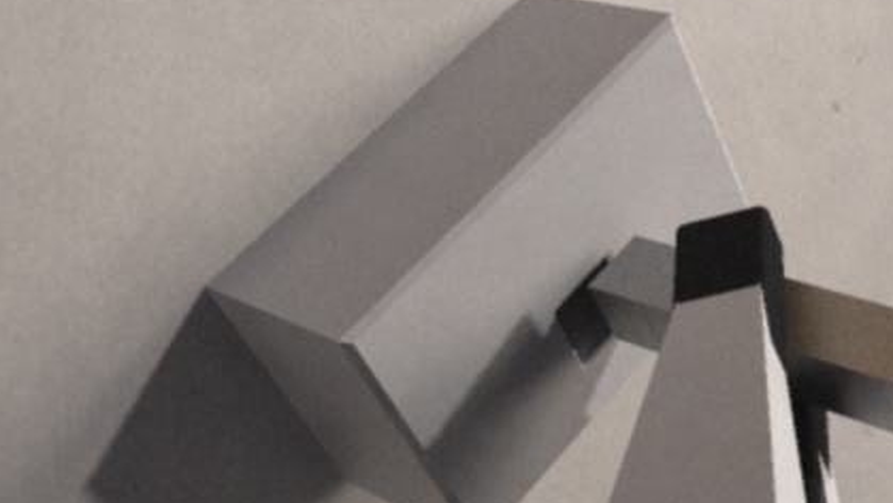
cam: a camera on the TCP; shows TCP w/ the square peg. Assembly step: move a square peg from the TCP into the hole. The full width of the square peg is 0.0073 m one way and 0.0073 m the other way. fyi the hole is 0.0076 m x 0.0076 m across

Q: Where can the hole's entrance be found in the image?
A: [594, 313]
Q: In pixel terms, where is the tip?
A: [621, 285]
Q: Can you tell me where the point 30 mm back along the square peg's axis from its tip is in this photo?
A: [874, 364]
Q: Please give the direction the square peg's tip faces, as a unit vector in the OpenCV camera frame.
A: [-0.75, -0.22, 0.63]
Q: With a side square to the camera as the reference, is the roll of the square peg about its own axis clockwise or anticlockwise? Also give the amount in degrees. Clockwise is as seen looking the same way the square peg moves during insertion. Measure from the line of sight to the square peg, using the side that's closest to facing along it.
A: Clockwise, 34.4 deg
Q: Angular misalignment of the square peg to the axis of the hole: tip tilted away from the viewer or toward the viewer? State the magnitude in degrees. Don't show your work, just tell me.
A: Toward, 0.2 deg
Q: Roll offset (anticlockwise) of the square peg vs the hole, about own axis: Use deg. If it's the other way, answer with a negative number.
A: 0.3
